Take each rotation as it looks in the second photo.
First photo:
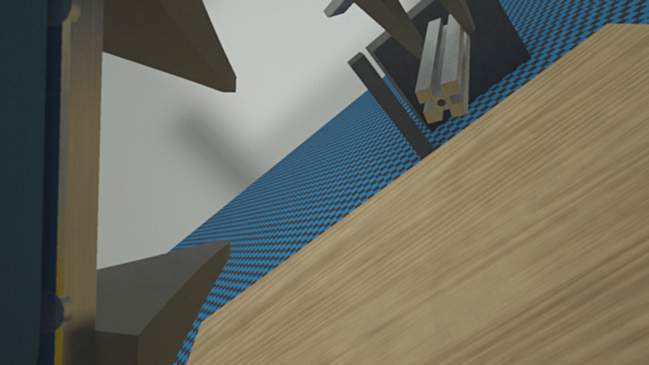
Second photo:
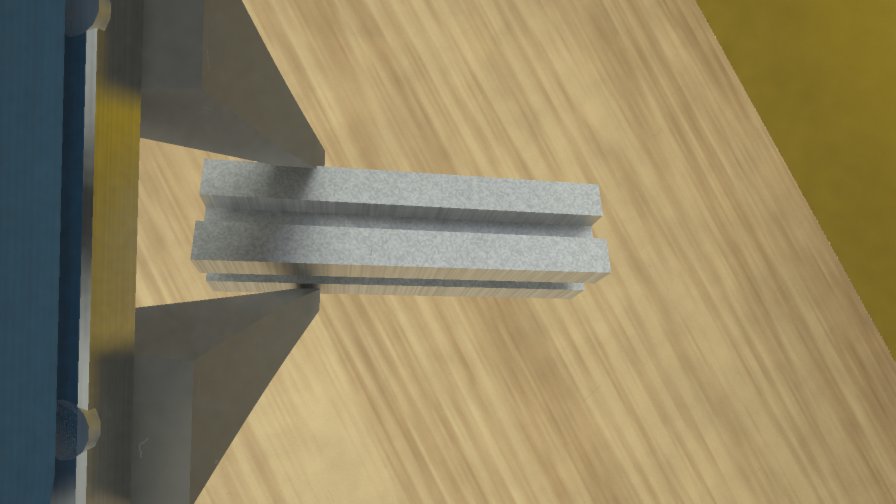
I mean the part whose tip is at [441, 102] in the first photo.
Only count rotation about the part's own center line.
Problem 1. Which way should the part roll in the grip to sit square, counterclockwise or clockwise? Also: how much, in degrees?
clockwise, 22°

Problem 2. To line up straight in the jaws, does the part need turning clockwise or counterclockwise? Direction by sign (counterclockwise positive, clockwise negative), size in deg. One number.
-22
